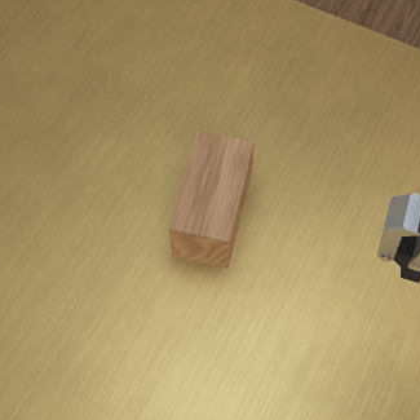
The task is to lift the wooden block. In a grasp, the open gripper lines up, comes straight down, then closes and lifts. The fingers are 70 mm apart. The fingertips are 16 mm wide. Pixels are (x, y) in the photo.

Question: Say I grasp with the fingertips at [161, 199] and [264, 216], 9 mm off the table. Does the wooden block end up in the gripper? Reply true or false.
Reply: true
